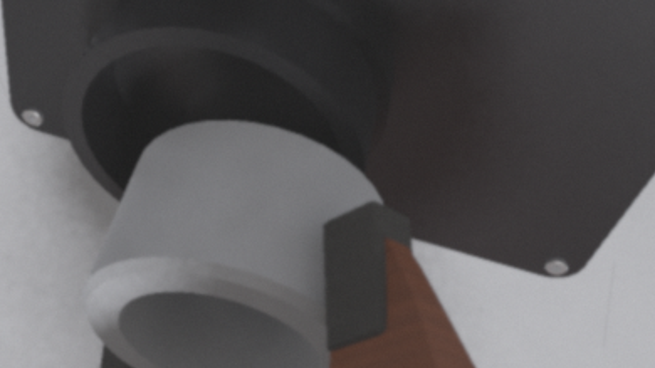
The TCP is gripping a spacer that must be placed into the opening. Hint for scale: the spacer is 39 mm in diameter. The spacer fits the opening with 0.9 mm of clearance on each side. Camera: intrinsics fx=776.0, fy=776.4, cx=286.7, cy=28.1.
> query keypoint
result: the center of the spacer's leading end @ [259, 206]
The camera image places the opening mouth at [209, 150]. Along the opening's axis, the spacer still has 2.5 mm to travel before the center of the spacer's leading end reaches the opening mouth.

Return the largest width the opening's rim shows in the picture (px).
271 px
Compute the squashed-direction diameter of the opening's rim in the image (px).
177 px
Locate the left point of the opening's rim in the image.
[81, 106]
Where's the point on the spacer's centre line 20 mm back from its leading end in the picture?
[224, 330]
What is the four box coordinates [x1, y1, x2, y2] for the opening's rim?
[82, 45, 342, 237]
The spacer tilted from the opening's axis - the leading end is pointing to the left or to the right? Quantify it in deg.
Left, 1°
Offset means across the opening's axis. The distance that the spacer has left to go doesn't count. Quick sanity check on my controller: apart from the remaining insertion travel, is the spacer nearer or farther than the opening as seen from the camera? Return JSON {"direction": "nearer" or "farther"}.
{"direction": "farther"}
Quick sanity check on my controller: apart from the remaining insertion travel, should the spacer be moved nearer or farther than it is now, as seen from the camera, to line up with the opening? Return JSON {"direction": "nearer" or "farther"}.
{"direction": "nearer"}
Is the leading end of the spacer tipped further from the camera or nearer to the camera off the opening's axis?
Nearer
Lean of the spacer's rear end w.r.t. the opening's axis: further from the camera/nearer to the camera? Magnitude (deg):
Further, 4°
